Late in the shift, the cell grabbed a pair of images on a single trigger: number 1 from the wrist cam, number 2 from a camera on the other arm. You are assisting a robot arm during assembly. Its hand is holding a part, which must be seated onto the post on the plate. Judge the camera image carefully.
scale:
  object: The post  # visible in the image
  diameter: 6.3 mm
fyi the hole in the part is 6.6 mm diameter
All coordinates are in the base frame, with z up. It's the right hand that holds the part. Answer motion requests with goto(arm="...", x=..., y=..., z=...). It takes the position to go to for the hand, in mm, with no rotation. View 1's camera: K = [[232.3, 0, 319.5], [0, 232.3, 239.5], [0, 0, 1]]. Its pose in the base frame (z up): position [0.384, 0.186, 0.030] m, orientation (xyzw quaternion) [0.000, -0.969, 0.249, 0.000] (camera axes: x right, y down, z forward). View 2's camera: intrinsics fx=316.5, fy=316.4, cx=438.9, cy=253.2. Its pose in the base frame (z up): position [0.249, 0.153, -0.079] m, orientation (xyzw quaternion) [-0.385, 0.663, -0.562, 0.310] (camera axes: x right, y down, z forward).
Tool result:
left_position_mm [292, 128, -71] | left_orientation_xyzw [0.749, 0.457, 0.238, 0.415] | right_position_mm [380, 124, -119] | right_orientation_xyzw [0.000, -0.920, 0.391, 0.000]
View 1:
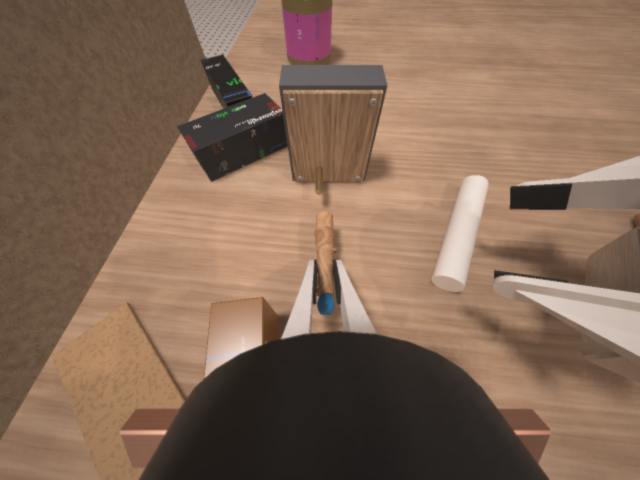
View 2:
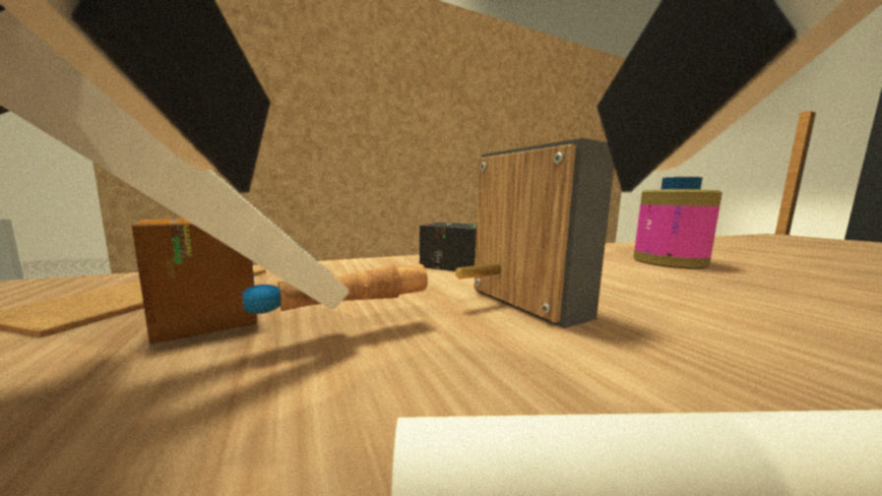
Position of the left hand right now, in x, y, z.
[292, 128, -71]
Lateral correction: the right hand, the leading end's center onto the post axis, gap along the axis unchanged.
goto(arm="right", x=384, y=124, z=-120)
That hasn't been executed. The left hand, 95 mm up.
goto(arm="left", x=292, y=128, z=24)
